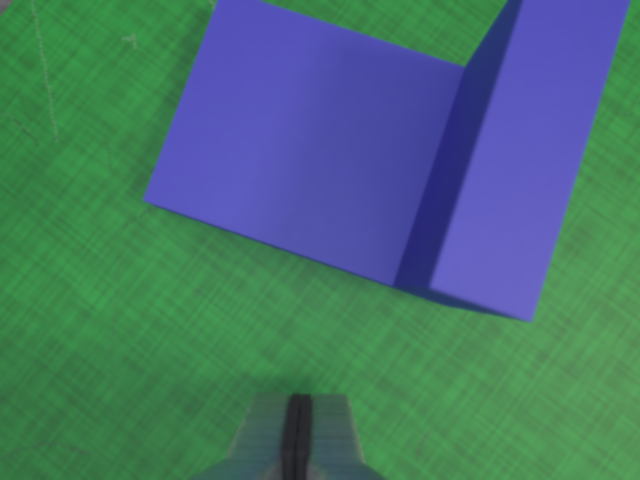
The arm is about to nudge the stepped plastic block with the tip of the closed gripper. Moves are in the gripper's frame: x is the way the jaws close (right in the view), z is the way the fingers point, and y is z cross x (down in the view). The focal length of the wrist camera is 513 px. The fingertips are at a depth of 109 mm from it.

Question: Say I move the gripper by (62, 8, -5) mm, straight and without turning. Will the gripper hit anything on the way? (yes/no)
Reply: no
